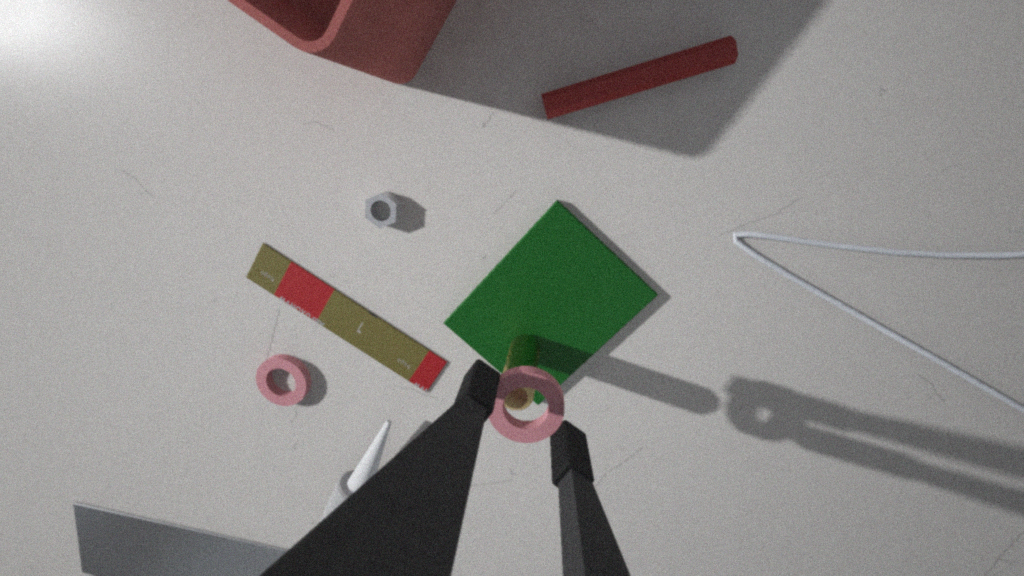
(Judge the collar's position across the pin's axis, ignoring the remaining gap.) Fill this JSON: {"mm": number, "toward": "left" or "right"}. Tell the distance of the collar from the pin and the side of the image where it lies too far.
{"mm": 3.8, "toward": "right"}

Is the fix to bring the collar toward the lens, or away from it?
Away from the lens, 4.2 mm.

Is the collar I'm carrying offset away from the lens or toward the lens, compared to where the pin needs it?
It's offset toward the lens.

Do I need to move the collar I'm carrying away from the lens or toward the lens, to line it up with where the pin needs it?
I need to move it away from the lens.
